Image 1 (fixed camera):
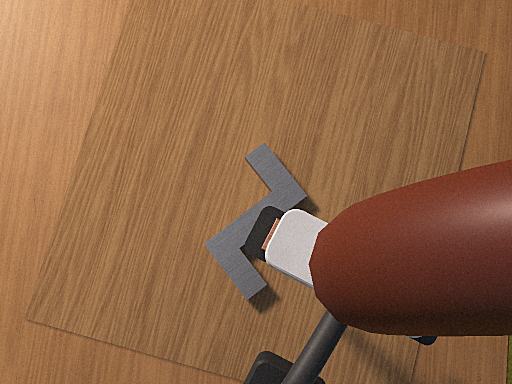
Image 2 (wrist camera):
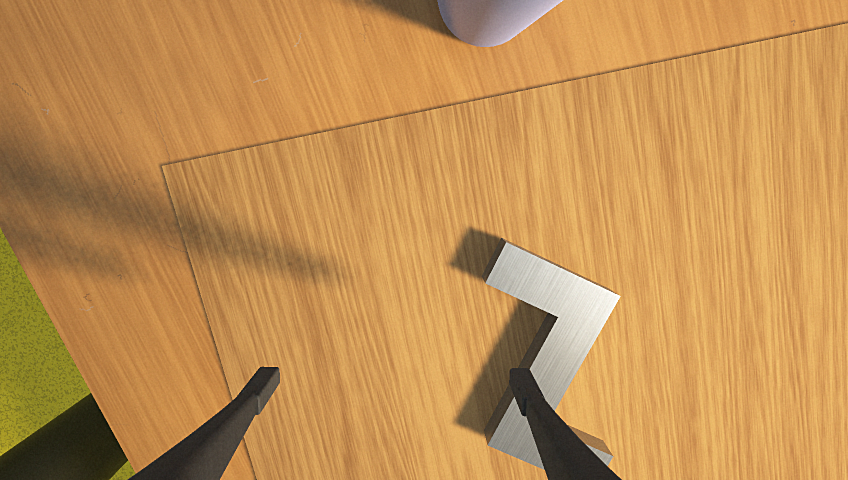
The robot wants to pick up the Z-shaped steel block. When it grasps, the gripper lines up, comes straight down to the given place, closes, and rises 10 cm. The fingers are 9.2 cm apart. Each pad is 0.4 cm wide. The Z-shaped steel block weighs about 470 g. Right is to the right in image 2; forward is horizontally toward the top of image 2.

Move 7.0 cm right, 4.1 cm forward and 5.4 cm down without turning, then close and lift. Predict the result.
It slips out as the fingers close.

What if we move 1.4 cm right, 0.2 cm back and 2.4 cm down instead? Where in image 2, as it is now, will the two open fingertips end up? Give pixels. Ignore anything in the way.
[328, 353] and [529, 354]

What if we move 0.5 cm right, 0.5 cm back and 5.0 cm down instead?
[322, 337] and [500, 338]

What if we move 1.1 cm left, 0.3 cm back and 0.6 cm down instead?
[258, 375] and [480, 376]

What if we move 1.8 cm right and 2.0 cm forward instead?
[322, 327] and [555, 329]

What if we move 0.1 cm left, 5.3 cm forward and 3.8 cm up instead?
[226, 269] and [538, 271]

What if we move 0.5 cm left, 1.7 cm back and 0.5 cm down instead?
[275, 407] and [494, 408]

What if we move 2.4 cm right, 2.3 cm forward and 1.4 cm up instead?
[329, 334] and [584, 335]

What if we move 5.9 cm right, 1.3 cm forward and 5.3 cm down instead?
[425, 301] and [603, 302]
